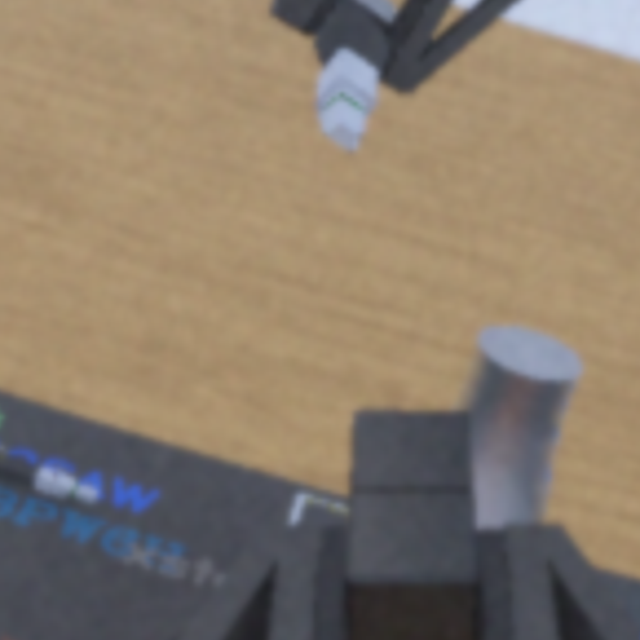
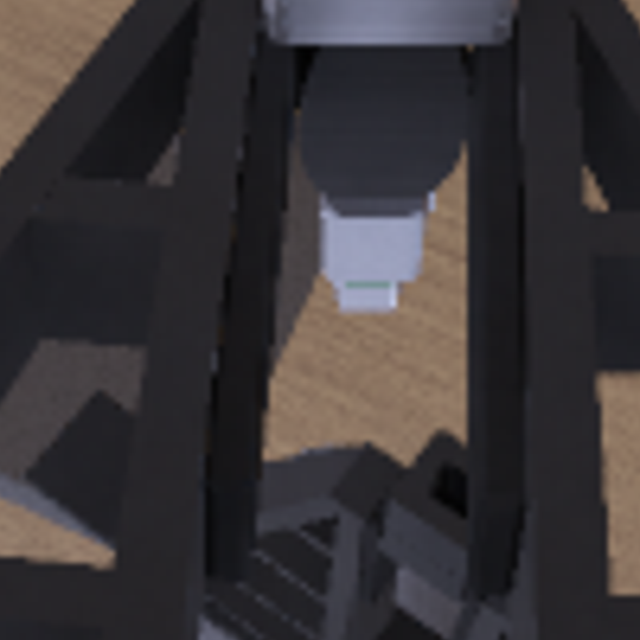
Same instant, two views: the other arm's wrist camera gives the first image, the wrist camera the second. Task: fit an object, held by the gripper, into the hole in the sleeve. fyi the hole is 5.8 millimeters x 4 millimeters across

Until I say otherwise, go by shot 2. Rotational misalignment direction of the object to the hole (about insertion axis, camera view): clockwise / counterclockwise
counterclockwise

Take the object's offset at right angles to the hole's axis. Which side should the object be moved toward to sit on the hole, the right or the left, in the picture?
right
